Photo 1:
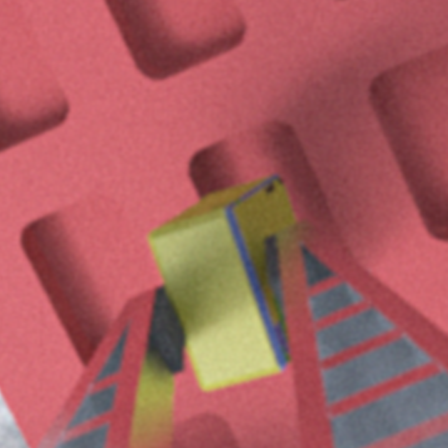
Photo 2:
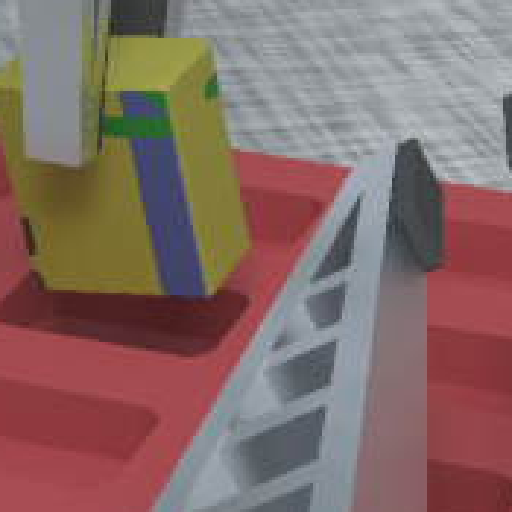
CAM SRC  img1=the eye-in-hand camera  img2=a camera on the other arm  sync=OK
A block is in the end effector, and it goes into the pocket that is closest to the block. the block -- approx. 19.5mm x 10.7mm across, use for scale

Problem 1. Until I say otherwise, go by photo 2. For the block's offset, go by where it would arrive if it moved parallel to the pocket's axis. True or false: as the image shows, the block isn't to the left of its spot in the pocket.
True
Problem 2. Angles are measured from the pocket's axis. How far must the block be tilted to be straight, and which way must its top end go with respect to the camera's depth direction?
2 degrees, top end away from the camera
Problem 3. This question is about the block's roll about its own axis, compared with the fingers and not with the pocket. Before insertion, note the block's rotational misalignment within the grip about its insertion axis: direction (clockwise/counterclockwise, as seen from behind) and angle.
Clockwise, 6°
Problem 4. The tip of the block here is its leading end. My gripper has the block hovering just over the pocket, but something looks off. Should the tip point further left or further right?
Further left.
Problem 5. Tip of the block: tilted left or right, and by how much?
Right by 11°
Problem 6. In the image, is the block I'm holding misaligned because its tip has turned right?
Yes
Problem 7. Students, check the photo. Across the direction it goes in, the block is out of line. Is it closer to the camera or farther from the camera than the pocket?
Closer
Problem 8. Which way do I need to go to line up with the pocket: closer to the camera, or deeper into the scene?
Deeper into the scene.
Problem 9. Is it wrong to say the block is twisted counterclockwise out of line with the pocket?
Yes
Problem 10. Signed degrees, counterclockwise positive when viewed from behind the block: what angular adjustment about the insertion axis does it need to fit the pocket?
+4
